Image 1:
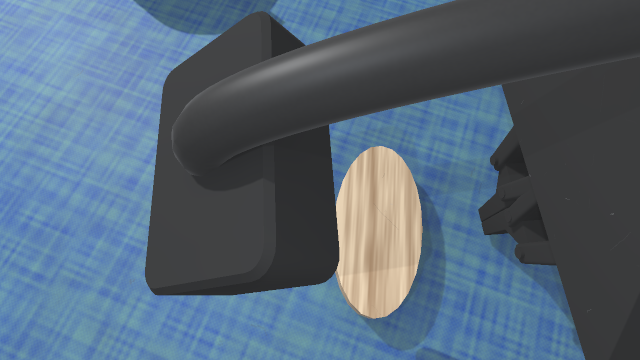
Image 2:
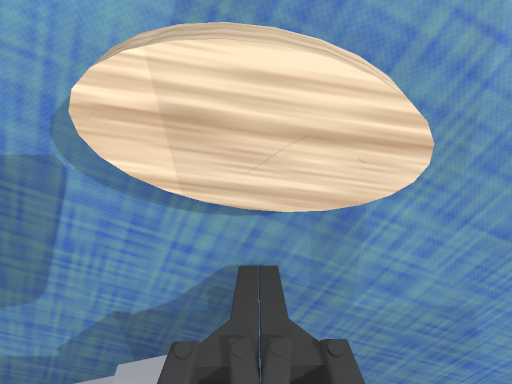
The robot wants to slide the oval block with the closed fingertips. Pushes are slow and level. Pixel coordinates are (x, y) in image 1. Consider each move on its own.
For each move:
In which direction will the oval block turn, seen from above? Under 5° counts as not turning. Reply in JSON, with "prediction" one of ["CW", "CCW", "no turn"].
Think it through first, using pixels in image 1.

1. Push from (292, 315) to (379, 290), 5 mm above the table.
Center of mass: (375, 228)
Looking along the push, its line passes 28 mm right of the center of mass.
Pushing on the right turns it counterclockwise.
Answer: {"prediction": "CCW"}

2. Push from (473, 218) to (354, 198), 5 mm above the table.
Center of mass: (375, 228)
Looking along the push, its line passes 14 mm right of the center of mass.
Pushing on the right turns it counterclockwise.
Answer: {"prediction": "CCW"}

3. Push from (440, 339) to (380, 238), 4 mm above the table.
Center of mass: (375, 228)
The line of the push goes through the center of mass.
The fingertip meets that side 35° from head-on, so it slides along it, and the force ends up left of the center of mass.
That turns it clockwise.
Answer: {"prediction": "CW"}
